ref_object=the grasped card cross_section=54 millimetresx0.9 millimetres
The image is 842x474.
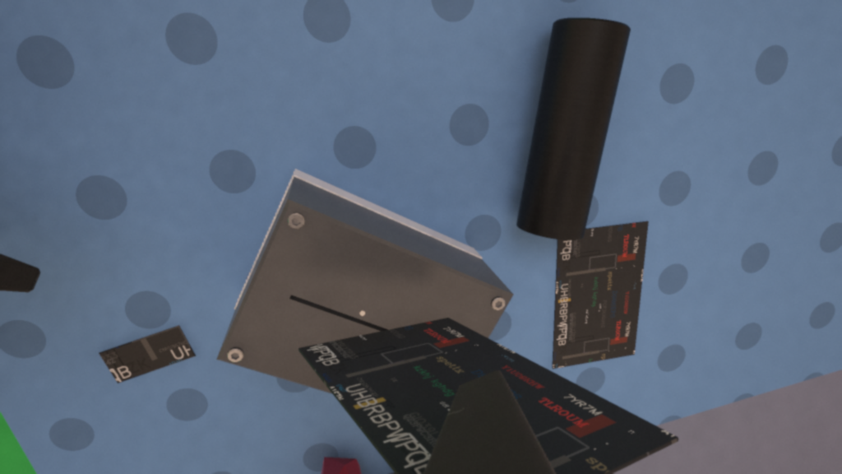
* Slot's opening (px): [358, 321]
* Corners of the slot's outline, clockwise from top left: [292, 295], [420, 340], [418, 344], [290, 299]
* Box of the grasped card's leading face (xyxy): [302, 317, 444, 349]
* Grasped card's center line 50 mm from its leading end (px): [466, 397]
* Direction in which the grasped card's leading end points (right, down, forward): [-0.49, -0.14, 0.86]
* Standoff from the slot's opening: 2.5 cm
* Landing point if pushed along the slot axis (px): [371, 299]
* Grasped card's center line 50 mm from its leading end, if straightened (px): [404, 439]

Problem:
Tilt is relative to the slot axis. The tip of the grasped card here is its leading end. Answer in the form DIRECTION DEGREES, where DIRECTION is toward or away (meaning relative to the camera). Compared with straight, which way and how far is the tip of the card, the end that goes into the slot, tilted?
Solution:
away 6

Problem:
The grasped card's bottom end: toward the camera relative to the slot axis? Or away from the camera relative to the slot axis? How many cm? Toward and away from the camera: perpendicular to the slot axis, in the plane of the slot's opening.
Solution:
Toward, 0.8 cm

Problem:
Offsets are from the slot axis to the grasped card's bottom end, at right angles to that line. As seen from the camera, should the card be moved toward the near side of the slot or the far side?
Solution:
far

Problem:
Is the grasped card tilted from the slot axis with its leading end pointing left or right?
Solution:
Left

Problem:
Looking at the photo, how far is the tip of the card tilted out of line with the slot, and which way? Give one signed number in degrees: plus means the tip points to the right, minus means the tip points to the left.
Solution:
-19°

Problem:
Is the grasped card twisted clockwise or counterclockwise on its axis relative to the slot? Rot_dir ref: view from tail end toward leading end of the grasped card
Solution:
Counterclockwise

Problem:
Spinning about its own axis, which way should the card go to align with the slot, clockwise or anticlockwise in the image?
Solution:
It should go clockwise.

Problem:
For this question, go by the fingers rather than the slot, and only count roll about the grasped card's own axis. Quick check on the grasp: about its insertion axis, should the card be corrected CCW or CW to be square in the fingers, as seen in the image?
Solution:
CCW
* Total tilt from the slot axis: 20 degrees
